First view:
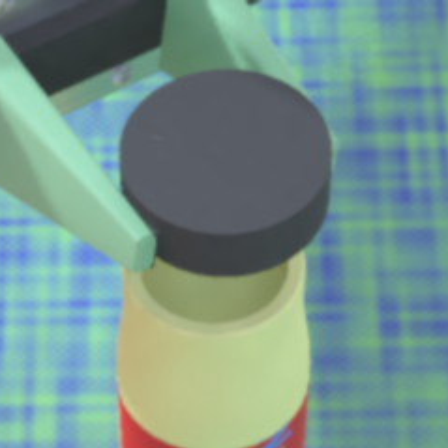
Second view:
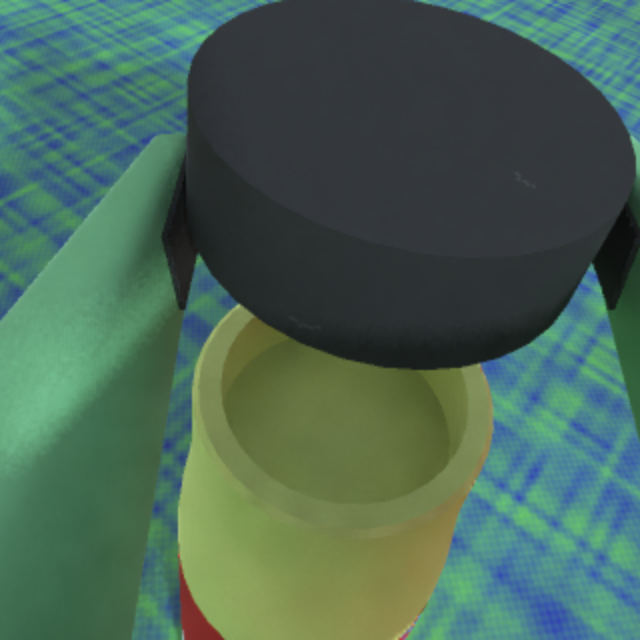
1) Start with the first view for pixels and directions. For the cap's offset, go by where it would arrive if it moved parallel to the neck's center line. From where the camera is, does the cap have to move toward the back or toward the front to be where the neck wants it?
back
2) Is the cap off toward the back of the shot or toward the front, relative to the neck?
Toward the front
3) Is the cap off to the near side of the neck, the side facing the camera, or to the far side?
near
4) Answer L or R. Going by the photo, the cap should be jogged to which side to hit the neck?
L
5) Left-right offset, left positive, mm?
-2.3 mm
